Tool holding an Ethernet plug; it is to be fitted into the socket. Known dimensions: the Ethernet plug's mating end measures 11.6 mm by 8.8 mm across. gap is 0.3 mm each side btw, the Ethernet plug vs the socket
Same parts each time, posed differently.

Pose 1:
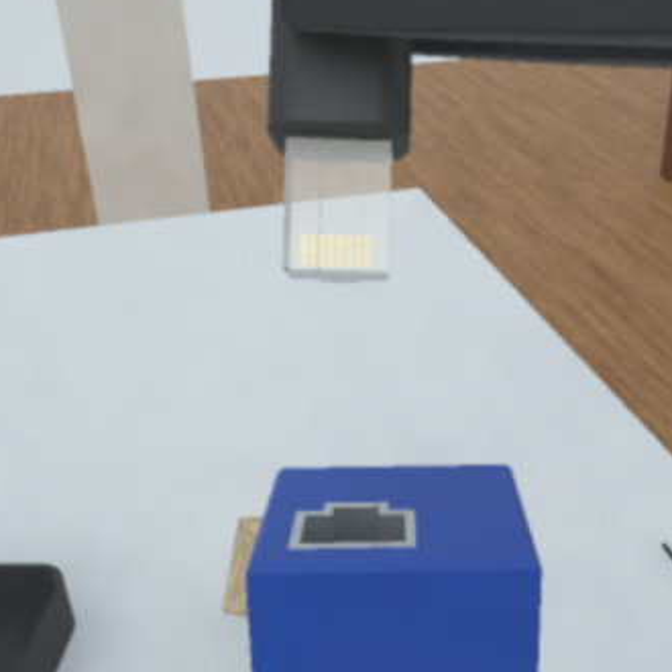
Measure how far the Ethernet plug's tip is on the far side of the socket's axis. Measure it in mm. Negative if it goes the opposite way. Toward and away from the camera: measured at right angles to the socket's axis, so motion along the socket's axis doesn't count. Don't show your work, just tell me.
3.2
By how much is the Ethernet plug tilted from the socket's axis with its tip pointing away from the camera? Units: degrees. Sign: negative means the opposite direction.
-20
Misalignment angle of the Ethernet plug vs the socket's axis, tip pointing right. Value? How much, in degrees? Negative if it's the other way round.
-3
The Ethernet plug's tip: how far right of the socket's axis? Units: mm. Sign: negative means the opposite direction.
-1.1
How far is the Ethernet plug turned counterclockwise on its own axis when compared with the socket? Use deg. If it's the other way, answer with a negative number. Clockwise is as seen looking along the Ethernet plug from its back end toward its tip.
0

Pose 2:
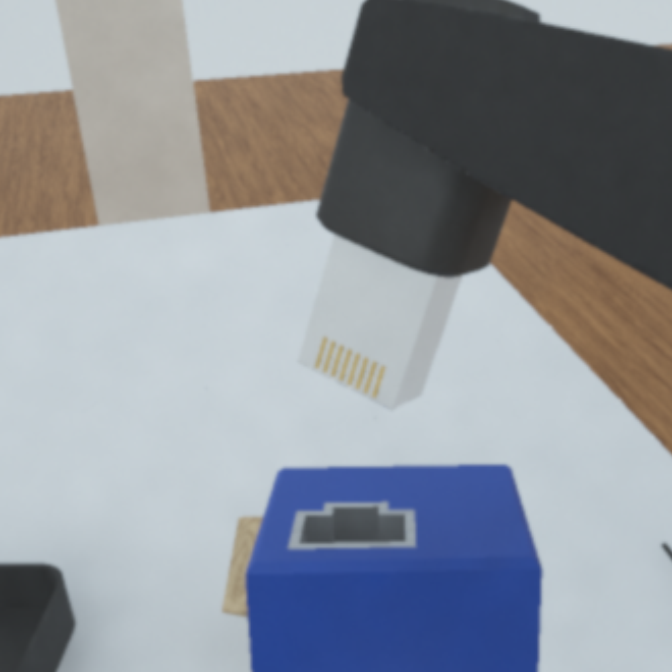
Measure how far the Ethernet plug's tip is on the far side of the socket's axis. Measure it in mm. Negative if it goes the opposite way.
-8.5
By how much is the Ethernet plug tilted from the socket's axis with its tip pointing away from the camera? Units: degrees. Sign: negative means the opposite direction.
6
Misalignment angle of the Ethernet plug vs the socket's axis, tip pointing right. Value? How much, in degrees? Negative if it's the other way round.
-17
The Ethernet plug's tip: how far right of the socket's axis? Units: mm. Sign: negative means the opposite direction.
1.0
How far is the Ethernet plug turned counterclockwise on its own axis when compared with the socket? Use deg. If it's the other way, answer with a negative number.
-28

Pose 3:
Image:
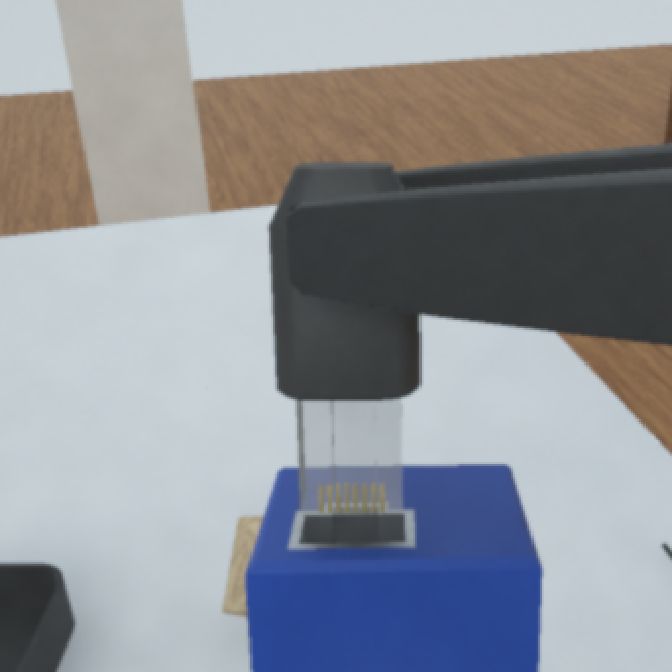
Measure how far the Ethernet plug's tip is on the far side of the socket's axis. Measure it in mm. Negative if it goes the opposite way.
0.0
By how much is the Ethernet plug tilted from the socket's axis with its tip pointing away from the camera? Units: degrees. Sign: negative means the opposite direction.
0
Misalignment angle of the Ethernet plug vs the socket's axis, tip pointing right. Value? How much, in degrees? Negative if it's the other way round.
0
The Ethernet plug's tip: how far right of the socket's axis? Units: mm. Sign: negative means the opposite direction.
0.0
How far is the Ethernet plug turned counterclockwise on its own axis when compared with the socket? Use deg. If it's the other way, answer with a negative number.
0

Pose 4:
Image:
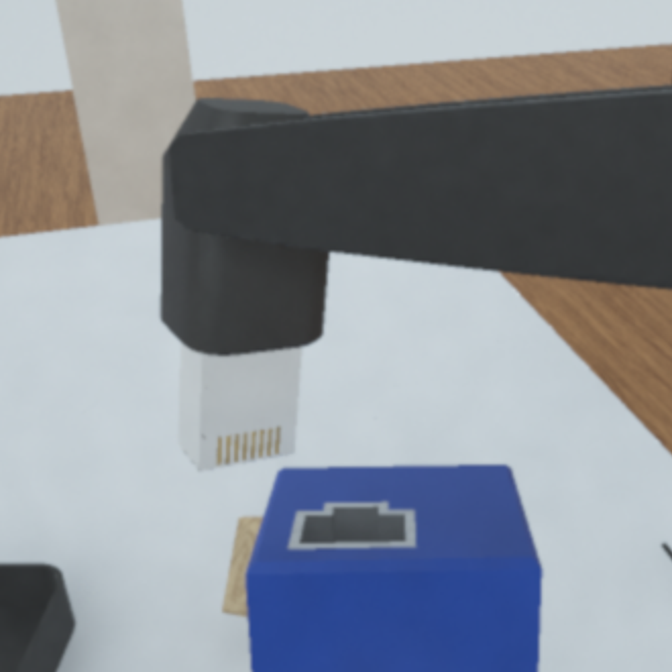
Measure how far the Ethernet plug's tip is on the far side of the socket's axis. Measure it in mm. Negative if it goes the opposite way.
2.4
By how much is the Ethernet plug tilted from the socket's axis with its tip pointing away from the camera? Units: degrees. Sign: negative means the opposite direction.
7
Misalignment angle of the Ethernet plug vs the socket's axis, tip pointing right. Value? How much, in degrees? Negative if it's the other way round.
-6
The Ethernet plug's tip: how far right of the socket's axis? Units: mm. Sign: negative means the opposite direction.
-13.2
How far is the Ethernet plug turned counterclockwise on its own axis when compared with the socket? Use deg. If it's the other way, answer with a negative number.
32

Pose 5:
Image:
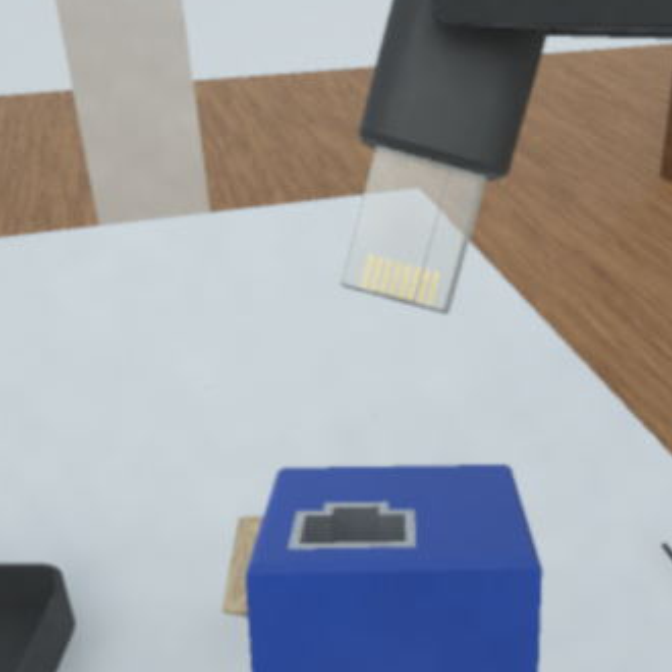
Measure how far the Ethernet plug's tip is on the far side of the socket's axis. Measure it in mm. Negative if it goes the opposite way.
-3.5
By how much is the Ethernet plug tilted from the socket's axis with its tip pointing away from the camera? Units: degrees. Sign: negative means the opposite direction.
-8
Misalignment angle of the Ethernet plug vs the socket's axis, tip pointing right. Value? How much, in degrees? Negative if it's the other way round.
-16
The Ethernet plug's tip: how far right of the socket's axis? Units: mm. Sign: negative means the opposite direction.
5.0
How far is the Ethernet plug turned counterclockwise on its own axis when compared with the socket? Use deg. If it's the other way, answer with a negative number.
1

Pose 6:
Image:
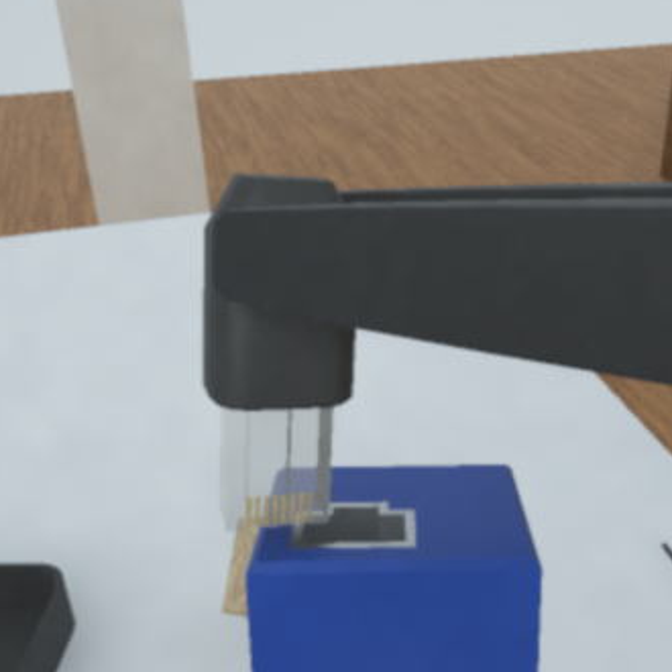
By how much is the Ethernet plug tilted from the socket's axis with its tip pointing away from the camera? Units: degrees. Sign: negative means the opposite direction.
-3
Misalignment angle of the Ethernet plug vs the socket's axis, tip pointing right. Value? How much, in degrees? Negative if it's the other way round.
-4
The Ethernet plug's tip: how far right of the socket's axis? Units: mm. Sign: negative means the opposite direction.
-9.3
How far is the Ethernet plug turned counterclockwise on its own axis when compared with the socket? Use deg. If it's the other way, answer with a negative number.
18

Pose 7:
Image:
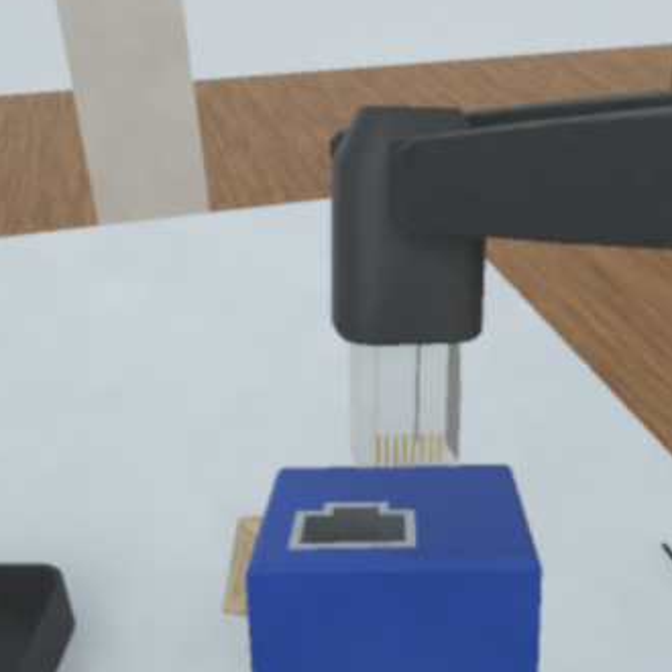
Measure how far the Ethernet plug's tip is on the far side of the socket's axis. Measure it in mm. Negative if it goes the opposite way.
-0.7
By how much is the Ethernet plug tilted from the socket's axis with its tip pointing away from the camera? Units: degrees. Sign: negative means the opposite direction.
-2
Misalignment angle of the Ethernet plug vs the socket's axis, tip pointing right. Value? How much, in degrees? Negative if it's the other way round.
-2
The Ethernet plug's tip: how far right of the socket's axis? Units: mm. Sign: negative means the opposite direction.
5.9
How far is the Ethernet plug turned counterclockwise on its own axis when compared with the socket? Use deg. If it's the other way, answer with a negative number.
11
